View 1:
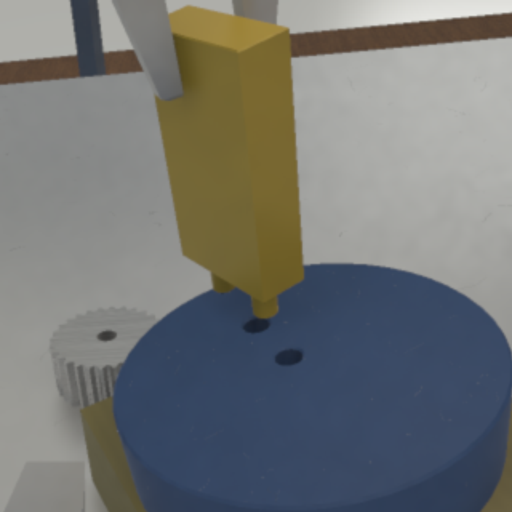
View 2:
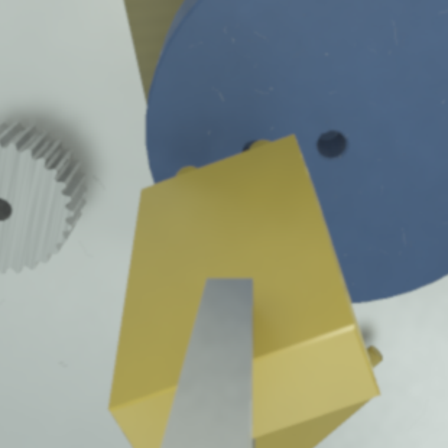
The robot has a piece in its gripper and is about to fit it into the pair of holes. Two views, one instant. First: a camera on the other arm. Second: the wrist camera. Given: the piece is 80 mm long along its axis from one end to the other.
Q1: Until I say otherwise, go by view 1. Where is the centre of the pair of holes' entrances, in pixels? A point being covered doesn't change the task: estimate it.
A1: [271, 339]
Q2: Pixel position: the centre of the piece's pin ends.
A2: [244, 299]
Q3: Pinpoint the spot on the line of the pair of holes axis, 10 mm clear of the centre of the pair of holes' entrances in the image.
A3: [267, 311]
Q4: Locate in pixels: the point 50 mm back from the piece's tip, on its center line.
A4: [225, 145]
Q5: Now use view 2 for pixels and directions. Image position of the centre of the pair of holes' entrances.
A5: [294, 150]
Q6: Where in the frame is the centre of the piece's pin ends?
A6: [226, 165]
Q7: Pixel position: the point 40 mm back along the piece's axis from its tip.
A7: [234, 253]
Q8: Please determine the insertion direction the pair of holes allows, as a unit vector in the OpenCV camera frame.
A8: [-0.05, -0.44, 0.90]
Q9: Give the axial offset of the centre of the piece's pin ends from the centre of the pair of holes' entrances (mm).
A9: 4.7 mm
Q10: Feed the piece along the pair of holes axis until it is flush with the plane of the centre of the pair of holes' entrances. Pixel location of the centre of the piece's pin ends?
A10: [226, 156]
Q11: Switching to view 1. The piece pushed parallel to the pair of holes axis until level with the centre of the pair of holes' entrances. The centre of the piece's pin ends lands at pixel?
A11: [246, 312]
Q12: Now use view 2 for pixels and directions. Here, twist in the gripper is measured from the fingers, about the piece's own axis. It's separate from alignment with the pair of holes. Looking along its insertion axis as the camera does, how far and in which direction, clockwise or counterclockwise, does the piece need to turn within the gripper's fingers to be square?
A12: It needs to turn 19° clockwise in the fingers.
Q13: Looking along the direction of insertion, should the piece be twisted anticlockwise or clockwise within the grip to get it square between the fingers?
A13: clockwise
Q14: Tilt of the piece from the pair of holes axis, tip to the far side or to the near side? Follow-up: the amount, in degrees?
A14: far side, 1°
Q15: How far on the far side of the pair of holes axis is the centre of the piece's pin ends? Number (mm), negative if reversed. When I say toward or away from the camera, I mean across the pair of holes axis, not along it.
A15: +0.5
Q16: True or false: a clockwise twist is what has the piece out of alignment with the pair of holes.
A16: False
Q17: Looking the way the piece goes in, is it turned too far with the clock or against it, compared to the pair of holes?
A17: Against it
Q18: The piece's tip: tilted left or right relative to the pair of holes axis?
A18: left
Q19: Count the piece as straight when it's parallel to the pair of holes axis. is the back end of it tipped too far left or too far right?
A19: right
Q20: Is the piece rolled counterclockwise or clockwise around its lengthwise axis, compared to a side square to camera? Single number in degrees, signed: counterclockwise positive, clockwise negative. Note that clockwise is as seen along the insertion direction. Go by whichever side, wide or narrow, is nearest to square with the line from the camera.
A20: +16
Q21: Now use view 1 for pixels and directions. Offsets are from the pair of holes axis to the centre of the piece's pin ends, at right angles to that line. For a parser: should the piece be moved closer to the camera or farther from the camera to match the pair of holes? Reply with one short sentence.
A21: It should be moved closer to the camera.
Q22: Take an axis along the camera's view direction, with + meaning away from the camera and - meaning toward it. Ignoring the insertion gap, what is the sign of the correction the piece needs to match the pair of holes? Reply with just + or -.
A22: -
